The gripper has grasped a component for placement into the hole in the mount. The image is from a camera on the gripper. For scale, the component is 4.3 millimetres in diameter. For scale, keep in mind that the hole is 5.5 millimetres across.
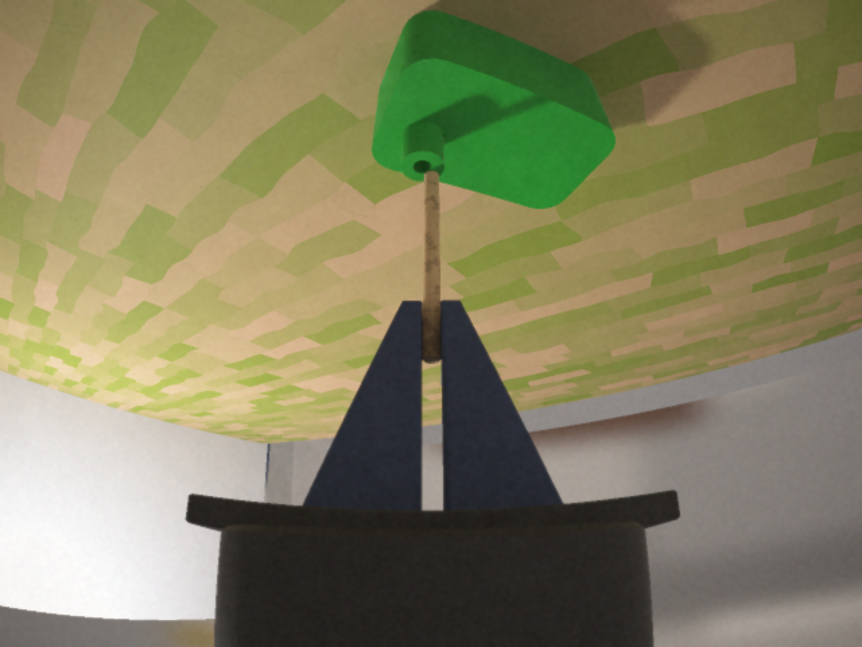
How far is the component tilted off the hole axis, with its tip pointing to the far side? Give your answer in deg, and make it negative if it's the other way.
0
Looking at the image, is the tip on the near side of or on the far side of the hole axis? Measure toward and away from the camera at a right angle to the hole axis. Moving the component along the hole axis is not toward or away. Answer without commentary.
far side
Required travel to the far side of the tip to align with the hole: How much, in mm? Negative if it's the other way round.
-3.2
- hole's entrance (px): [422, 166]
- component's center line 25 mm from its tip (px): [431, 244]
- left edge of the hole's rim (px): [412, 167]
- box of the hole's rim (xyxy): [412, 160, 432, 173]
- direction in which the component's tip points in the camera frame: [0.00, -0.91, 0.41]
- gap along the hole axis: 0.2 mm
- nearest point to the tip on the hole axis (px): [422, 167]
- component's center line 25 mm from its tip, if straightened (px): [432, 244]
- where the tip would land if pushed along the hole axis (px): [431, 174]
